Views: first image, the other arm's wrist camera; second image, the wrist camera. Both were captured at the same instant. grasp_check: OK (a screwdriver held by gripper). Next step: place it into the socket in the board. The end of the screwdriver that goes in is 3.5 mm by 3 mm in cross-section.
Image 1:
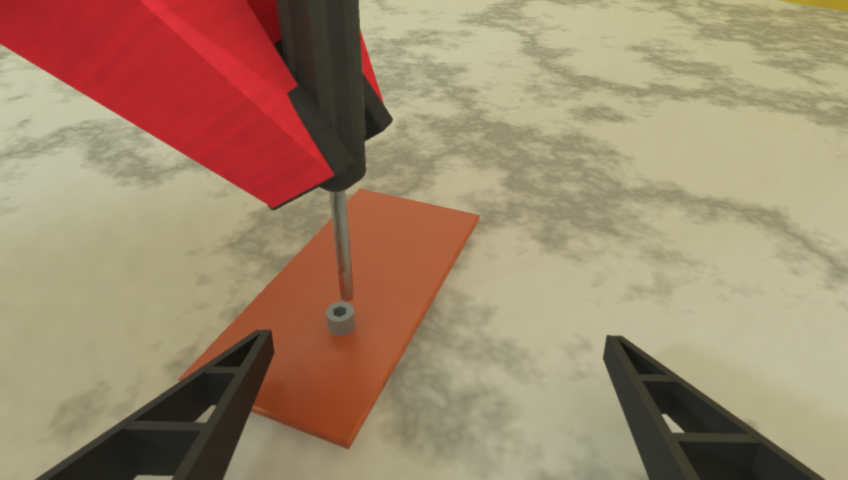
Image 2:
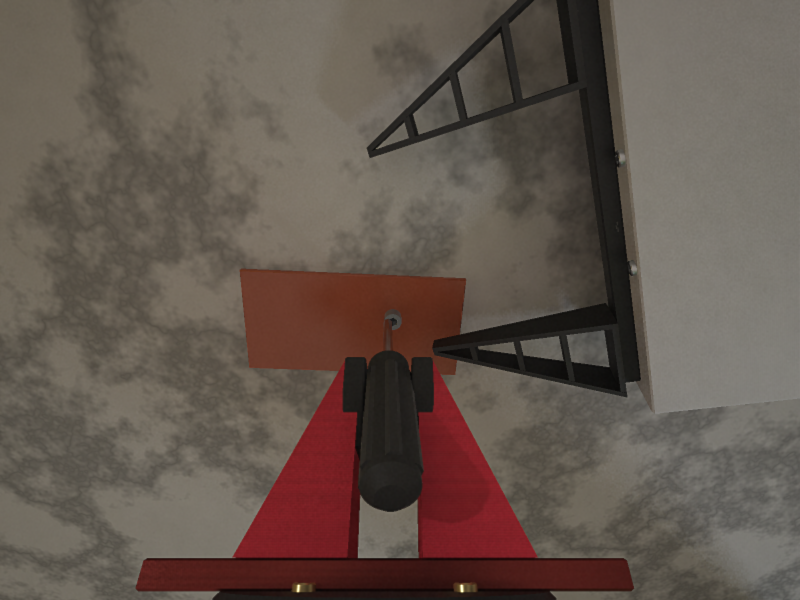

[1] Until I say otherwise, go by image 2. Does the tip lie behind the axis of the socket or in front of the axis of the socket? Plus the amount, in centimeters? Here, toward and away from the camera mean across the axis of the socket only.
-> In front, 0.14 cm
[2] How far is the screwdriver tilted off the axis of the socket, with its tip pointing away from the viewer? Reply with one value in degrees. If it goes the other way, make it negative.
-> 2
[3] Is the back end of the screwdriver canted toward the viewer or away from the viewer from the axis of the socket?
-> Toward
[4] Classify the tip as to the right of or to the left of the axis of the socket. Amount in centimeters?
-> Left, 0.21 cm
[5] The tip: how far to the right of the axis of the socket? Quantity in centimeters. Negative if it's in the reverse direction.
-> -0.21
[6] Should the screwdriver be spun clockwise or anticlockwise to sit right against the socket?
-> anticlockwise
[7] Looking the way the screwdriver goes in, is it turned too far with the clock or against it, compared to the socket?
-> With it
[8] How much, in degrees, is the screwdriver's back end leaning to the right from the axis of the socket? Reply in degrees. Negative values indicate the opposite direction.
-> 1
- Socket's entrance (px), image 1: [339, 311]
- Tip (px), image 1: [347, 297]
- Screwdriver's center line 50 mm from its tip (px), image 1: [329, 112]
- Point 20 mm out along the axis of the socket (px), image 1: [331, 248]
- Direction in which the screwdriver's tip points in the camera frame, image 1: [-0.02, 0.78, 0.63]
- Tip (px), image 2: [387, 322]
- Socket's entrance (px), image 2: [392, 322]
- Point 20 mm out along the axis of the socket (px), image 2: [392, 345]
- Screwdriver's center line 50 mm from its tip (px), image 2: [388, 391]
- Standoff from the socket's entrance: 0.34 cm
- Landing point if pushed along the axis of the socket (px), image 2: [387, 318]
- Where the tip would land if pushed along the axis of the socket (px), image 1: [348, 307]
